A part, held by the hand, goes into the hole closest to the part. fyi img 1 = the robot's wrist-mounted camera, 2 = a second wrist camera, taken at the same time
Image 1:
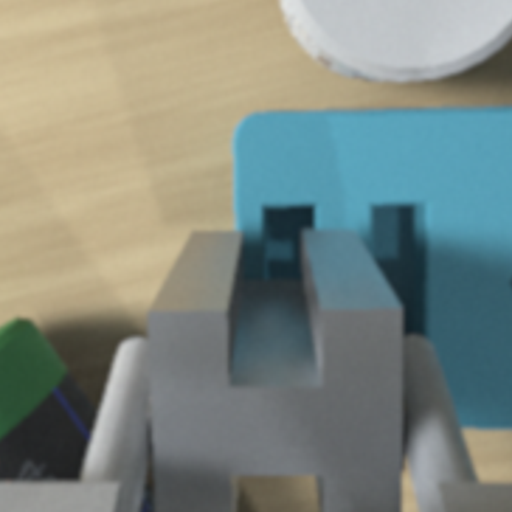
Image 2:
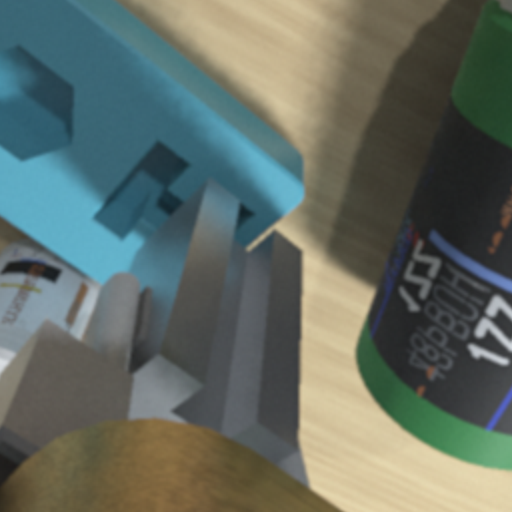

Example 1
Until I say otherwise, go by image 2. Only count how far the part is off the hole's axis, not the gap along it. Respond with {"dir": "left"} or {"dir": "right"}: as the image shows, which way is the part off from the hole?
{"dir": "right"}
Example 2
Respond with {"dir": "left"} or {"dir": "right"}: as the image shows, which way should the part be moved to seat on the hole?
{"dir": "left"}
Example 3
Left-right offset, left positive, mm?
-15.2 mm
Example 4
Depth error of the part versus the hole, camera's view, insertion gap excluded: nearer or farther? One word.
farther
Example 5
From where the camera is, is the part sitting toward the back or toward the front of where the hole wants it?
back
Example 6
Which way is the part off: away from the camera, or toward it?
away
